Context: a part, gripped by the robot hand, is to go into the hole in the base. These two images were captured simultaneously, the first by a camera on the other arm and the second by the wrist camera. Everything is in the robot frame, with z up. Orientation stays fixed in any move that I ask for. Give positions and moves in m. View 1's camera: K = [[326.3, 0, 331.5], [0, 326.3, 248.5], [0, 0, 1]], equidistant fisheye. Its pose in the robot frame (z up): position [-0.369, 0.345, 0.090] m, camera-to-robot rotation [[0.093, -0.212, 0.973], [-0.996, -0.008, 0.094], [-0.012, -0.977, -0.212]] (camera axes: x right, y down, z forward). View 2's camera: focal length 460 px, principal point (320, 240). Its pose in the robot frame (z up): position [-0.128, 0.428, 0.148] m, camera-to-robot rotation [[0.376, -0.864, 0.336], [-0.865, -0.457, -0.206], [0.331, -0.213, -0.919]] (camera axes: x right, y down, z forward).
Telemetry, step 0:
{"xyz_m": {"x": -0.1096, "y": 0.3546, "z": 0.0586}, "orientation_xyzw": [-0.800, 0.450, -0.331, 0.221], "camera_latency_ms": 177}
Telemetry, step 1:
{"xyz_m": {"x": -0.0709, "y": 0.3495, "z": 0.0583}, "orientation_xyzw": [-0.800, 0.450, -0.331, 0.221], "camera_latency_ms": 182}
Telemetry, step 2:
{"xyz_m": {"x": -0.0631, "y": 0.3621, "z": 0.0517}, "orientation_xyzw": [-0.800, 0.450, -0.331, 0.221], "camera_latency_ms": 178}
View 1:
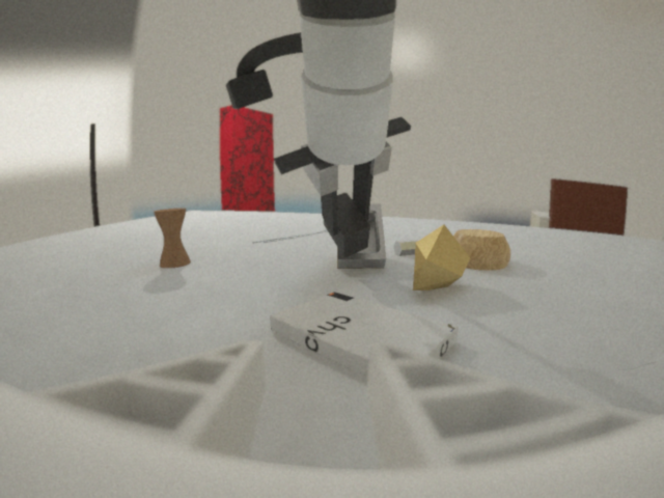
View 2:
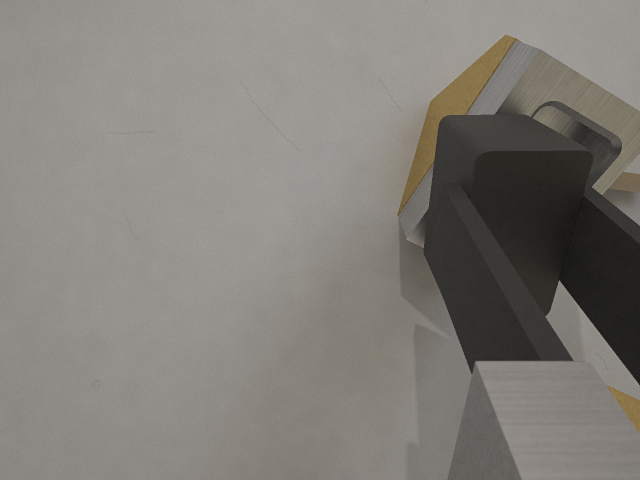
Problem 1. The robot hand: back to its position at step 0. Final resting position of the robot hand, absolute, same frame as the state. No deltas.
{"x": -0.1096, "y": 0.3546, "z": 0.0586}
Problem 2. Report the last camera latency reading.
178 ms
